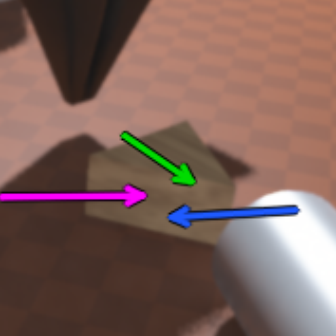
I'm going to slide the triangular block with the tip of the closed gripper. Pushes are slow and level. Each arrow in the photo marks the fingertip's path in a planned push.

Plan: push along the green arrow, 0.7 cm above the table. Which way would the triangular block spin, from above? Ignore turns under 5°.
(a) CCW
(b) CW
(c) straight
b
